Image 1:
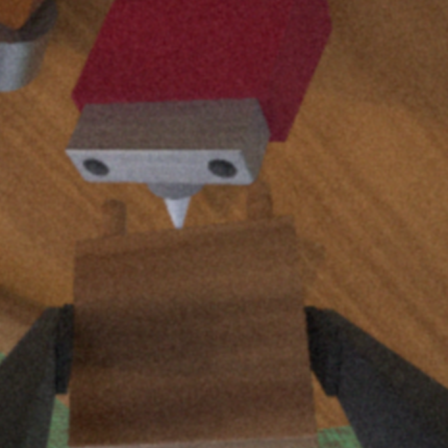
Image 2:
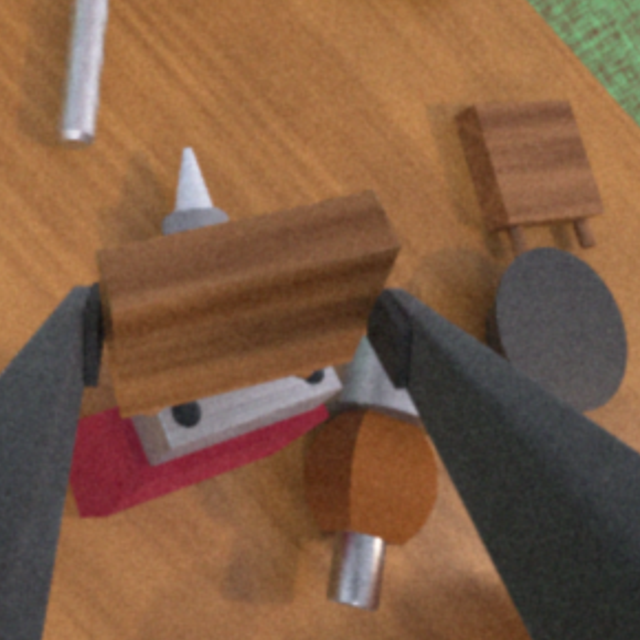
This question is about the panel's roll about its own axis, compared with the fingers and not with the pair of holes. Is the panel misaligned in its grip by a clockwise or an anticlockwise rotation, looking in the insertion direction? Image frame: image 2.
Anticlockwise
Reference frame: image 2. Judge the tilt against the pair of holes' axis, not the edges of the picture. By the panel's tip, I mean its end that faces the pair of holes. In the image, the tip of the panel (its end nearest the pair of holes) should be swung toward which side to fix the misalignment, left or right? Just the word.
left
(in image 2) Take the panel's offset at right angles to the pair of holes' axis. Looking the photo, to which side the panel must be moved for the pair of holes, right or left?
Right
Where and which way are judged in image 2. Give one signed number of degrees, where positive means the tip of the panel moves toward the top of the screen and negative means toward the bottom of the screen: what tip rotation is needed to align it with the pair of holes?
2
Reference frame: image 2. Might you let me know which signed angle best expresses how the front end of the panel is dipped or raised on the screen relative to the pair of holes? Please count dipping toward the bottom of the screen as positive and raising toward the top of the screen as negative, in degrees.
+2°
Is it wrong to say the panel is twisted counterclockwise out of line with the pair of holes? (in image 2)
Yes
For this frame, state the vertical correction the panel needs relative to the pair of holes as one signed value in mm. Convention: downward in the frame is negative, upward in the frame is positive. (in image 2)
+2.0 mm
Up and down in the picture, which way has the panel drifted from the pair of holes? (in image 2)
Down
